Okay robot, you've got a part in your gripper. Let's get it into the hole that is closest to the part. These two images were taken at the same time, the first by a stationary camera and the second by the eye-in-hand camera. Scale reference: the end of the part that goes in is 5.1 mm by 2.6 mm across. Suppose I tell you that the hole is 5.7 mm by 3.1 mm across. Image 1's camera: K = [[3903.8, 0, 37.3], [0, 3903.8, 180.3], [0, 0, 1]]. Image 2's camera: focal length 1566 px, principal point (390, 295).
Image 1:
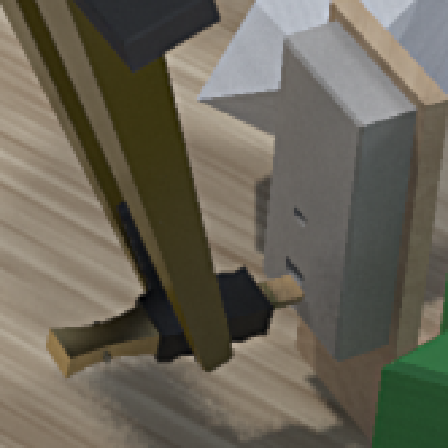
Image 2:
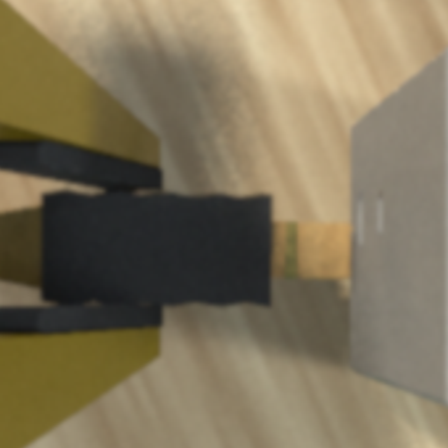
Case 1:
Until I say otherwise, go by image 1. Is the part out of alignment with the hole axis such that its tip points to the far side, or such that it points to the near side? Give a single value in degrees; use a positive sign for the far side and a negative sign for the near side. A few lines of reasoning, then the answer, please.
Tip at (296, 290)
30 mm back along its center line: (133, 333)
If it were straight, that would be at (132, 344)
The difference has a component of 3.8 px to the near side
At about 2.37 px/mm, that's 3.8 / 2.37 = 1.6 mm
Its back end leans asin(1.6 / 30) = 3° that way, so its tip points to the far side
Answer: 3

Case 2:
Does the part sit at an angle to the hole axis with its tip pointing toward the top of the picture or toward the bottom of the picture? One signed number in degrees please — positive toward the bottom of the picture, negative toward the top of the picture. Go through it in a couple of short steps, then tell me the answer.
Tip at (296, 290)
30 mm back along its center line: (133, 333)
If it were straight, that would be at (132, 344)
The difference has a component of 10.6 px toward the top of the picture
At about 6.34 px/mm, that's 10.6 / 6.34 = 1.7 mm
Its back end leans asin(1.7 / 30) = 3° that way, so its tip points toward the bottom of the picture
Answer: 3

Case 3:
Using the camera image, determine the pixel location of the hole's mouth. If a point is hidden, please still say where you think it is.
(294, 272)

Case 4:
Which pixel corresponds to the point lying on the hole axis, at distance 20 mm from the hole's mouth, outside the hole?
(185, 308)

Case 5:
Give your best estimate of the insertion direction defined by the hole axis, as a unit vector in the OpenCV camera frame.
[0.89, -0.28, 0.36]

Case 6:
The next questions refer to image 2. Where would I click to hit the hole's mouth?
(360, 220)

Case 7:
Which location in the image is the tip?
(347, 250)

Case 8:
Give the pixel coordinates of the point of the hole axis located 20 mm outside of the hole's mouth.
(138, 218)

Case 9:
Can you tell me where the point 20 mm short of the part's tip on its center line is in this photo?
(127, 247)

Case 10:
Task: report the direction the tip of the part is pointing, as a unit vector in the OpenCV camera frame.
[0.97, 0.01, 0.23]

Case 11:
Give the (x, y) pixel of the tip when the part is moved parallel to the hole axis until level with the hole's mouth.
(358, 250)

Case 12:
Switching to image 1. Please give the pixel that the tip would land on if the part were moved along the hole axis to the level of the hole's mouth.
(301, 288)

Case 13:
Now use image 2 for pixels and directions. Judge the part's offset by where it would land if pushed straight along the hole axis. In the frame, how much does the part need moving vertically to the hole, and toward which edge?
2.7 mm, toward the top edge
